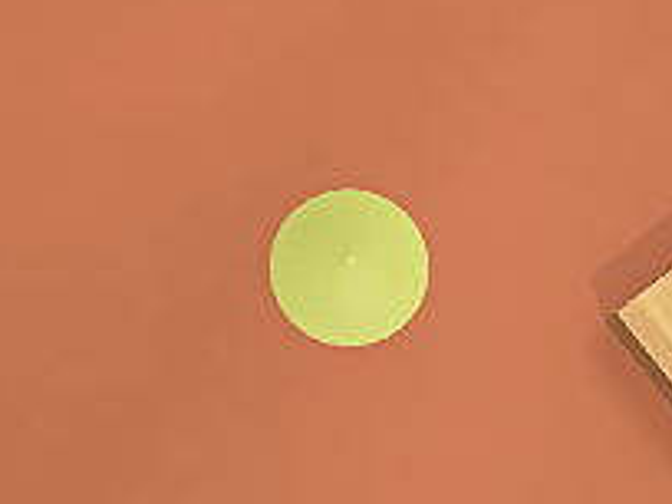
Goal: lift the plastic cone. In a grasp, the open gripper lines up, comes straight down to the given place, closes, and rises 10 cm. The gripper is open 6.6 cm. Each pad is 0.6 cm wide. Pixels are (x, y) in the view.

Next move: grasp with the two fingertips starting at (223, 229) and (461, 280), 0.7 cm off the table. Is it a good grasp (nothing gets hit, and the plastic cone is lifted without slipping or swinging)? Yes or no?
No
